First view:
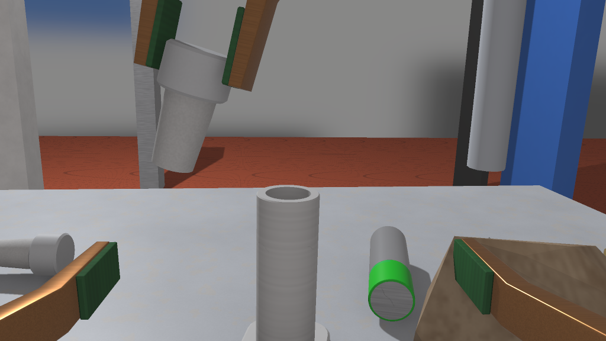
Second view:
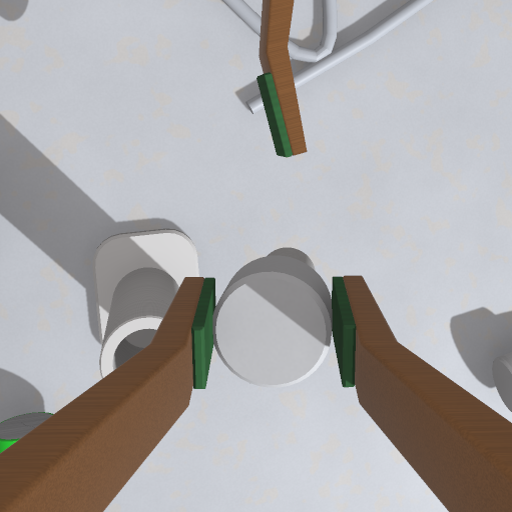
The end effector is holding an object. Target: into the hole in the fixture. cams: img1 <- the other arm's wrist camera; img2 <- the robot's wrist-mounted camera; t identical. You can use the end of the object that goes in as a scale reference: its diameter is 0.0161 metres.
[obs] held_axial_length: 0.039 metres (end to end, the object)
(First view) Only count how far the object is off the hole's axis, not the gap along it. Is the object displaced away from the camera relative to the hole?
No
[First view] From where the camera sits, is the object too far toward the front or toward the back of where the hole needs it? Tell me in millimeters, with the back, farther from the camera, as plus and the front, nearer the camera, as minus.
-9.5 mm
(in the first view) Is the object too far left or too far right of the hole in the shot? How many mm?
Left, 39.6 mm
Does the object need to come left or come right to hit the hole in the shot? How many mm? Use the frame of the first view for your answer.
Right, 39.6 mm
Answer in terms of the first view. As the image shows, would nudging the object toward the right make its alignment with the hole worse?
No
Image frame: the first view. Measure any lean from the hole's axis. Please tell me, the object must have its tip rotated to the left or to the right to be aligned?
To the right.
